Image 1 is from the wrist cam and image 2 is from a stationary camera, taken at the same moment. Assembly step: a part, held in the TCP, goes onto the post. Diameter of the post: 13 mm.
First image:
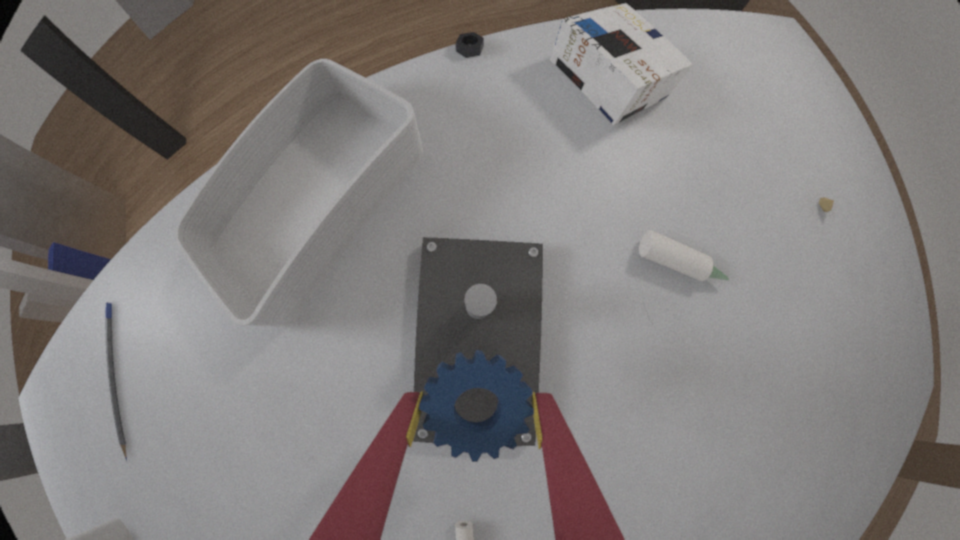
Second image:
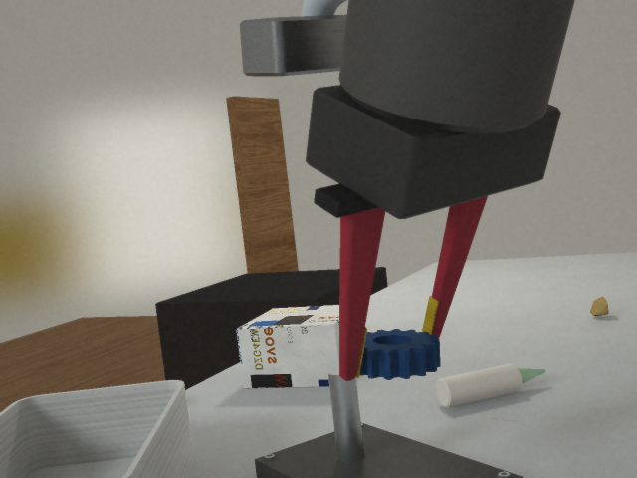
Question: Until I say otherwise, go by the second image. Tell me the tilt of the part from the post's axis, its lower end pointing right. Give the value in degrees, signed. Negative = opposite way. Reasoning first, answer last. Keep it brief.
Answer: Lower end at (393, 366)
10 mm back along its center line: (392, 343)
If it were straight, that would be at (390, 343)
The difference has a component of 1.5 px right
At about 2.35 px/mm, that's 1.5 / 2.35 = 0.6 mm
Its top leans asin(0.6 / 10) = 3° that way, so its lower end points left
=> -3
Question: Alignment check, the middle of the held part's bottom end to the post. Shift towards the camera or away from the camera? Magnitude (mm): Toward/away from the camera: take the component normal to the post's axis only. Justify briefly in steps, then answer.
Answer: Lower end at (393, 366), post at (341, 371)
Gap along the axis ≈ 8.4 mm
Pushed straight on, it lands at (395, 385)
Its miss has a component of 19.3 px towards the camera
Scale that way ≈ 0.6 px/mm
Offset = 19.3 / 0.6 = 32.2 mm
=> Away, 32.2 mm
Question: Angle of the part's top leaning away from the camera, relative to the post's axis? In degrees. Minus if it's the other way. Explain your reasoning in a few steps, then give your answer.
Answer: If it were straight, the part would be seen about 75° from end-on
It's seen about 74° from end-on
Its top leans 75 - 74 = 1° towards the camera, so its lower end points away from the camera
=> -1
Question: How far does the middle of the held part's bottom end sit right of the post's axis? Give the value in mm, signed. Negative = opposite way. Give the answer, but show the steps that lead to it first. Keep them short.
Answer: Lower end at (393, 366), post at (341, 371)
Gap along the axis ≈ 8.4 mm
Pushed straight on, it lands at (395, 385)
Its miss has a component of 51.8 px right
Scale that way ≈ 2.22 px/mm
Offset = 51.8 / 2.22 = 23.3 mm
=> +23.3
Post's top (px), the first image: (480, 299)
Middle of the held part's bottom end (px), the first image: (476, 401)
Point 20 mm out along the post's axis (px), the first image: (482, 294)
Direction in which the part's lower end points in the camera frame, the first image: [-0.09, 0.11, 0.99]
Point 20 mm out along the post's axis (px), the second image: (336, 330)
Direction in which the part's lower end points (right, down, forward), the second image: [0.05, 0.99, 0.11]
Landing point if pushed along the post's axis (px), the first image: (475, 397)
